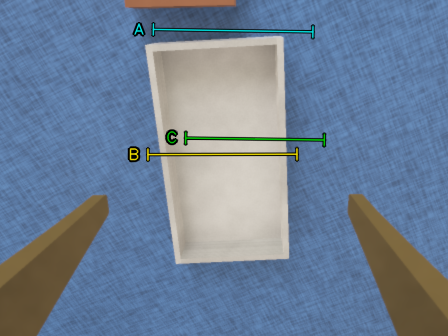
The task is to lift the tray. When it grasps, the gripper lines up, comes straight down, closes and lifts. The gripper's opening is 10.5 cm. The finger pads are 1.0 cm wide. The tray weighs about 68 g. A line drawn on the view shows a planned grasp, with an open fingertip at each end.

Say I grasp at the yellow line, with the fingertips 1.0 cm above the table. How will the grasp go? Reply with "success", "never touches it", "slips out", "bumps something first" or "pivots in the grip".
success
